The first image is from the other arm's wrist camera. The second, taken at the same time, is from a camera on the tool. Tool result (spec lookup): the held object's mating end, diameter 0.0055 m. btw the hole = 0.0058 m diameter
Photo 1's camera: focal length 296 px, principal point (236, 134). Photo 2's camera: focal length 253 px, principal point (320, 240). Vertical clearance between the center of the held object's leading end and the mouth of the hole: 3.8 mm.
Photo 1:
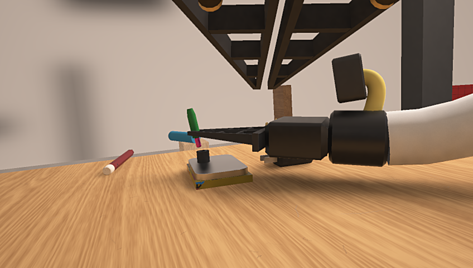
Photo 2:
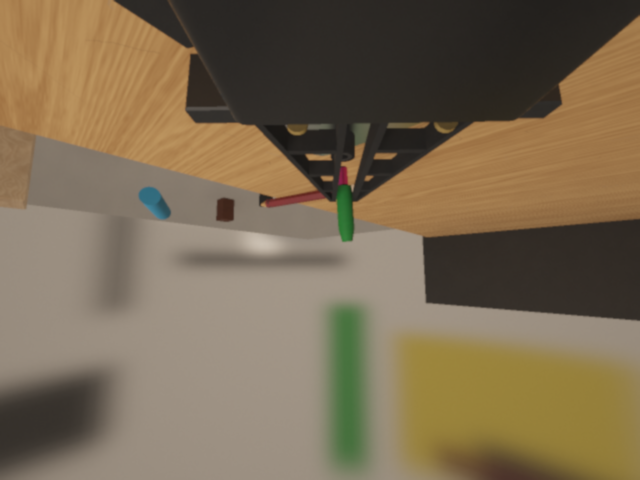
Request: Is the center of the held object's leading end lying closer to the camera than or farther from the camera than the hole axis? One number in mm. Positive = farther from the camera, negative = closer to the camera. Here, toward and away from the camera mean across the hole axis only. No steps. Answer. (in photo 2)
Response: 4.0
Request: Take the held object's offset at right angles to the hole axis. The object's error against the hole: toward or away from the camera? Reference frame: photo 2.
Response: Away
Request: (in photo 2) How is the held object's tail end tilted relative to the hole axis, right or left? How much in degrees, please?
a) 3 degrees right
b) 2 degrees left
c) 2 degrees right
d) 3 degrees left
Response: a
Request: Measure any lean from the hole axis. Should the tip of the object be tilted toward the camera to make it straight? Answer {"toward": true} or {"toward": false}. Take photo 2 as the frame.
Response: {"toward": false}
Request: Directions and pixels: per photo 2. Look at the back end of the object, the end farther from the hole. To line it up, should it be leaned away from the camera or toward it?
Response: Toward it
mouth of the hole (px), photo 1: (202, 150)
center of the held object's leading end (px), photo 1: (199, 147)
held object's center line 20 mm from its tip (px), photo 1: (194, 128)
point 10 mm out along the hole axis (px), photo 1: (201, 141)
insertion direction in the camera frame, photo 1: [0.07, 0.99, 0.13]
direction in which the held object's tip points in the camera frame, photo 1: [0.22, 0.97, 0.13]
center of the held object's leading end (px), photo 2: (342, 166)
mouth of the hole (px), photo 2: (342, 156)
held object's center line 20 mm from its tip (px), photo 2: (344, 202)
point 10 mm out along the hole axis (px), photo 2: (343, 174)
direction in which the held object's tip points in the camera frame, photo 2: [-0.07, -1.00, -0.02]
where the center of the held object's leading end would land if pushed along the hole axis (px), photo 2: (342, 160)
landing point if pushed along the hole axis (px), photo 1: (199, 150)
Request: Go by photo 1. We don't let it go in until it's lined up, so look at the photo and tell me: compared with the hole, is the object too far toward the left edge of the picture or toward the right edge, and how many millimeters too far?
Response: Toward the left edge, 3.4 mm
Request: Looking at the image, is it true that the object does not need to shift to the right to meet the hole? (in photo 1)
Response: No
